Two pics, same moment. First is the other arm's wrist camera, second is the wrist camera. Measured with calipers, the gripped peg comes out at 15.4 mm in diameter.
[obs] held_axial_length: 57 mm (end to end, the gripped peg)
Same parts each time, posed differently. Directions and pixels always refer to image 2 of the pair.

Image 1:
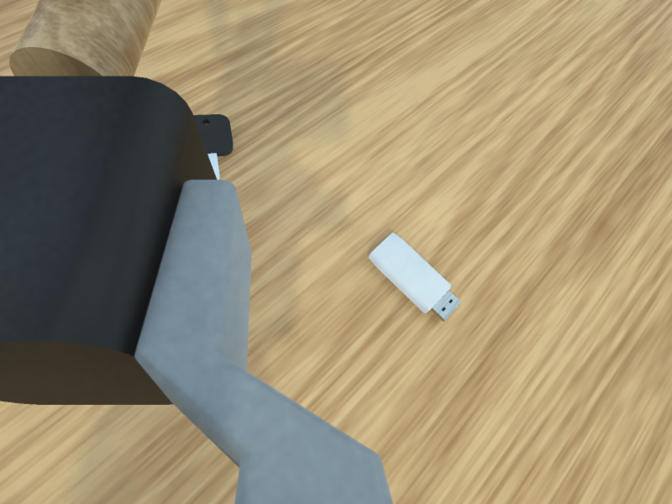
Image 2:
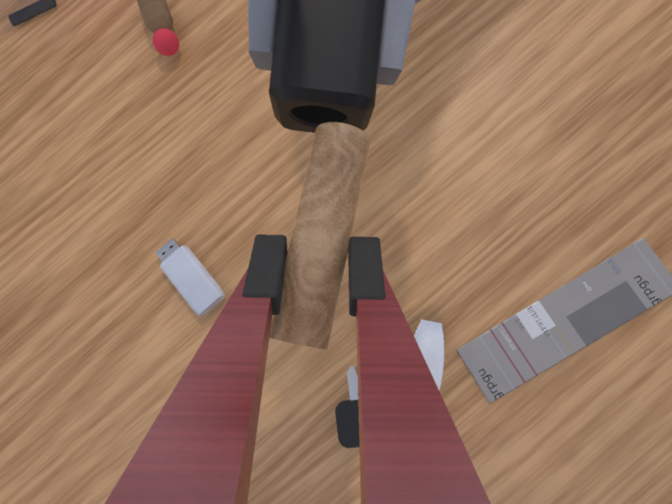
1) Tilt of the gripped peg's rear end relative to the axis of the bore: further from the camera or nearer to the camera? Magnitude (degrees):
Nearer, 6.9°
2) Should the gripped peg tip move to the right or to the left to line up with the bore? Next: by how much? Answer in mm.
Left, 7.3 mm
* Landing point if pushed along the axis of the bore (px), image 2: [345, 115]
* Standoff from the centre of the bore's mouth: 5.9 mm

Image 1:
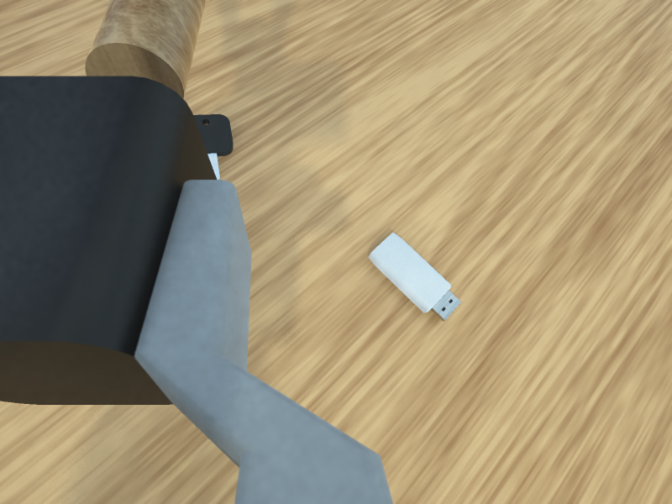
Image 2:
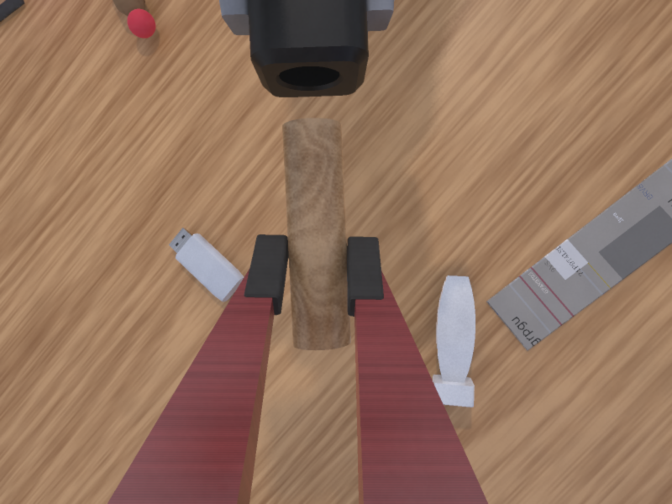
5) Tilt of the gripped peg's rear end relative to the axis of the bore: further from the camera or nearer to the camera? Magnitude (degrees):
Further, 0.1°
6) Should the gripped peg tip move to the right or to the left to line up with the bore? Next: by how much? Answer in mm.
0.0 mm
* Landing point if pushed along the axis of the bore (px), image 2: [309, 79]
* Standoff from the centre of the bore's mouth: 12.0 mm

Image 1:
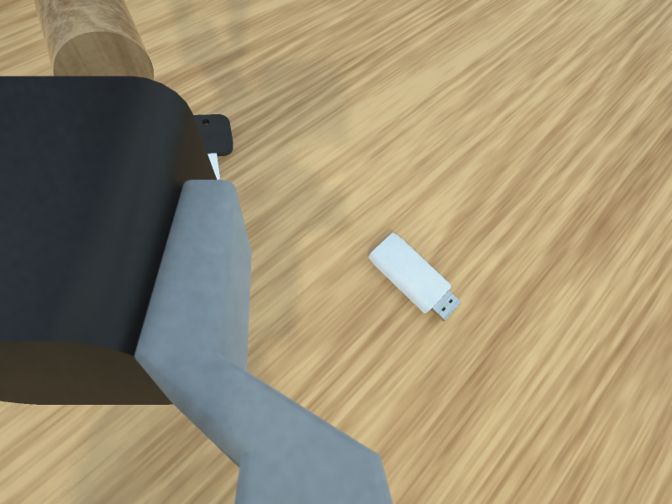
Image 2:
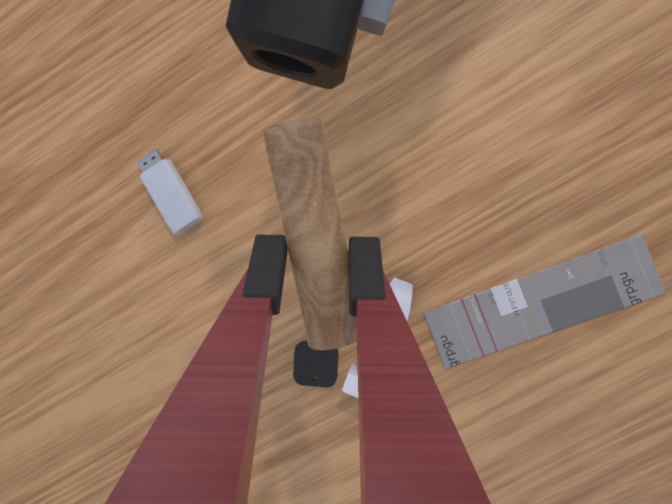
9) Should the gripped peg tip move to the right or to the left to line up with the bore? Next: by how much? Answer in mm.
Left, 5.2 mm
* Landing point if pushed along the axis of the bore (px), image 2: [305, 70]
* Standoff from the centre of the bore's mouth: 13.8 mm

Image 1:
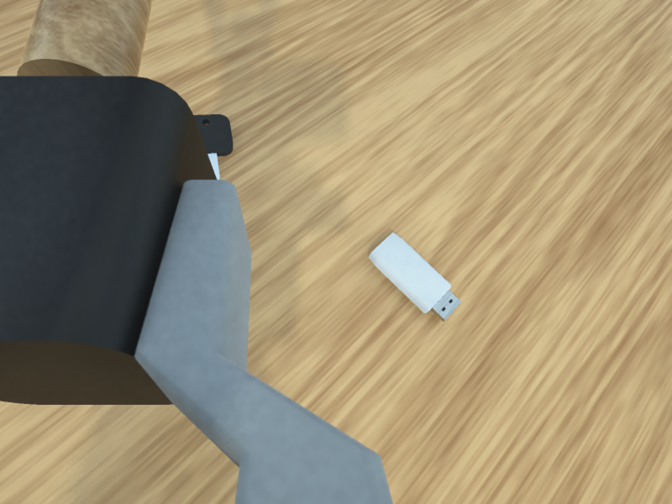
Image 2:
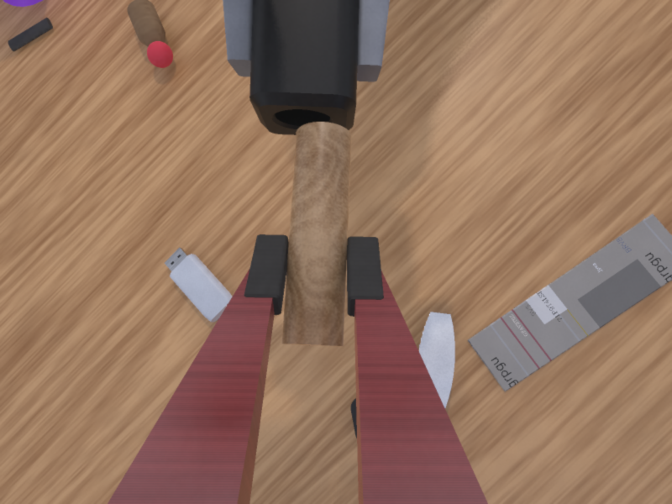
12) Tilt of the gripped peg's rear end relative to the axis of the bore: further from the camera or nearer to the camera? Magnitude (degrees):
Nearer, 10.0°
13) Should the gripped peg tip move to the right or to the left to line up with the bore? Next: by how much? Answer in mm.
Left, 6.1 mm
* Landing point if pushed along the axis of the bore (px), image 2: [324, 117]
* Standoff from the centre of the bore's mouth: 5.3 mm
